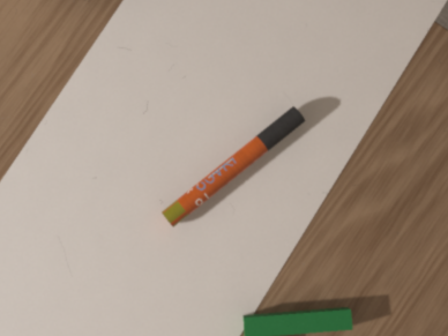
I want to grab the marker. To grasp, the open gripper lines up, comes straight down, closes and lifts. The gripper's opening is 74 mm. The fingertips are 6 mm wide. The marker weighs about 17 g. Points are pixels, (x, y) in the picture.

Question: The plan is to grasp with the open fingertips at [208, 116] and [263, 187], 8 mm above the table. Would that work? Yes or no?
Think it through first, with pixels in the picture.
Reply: Way in: clear.
The fingers overlap it by 8 mm from their tips.
Width at the pads: 15 mm
Once gripped, the pads press on it about 5° from head-on.
Weight: about 17 g
Center of mass: [234, 166], 9 mm horizontally from the middle of where it's gripped
The pads can hold that.
Answer: Yes
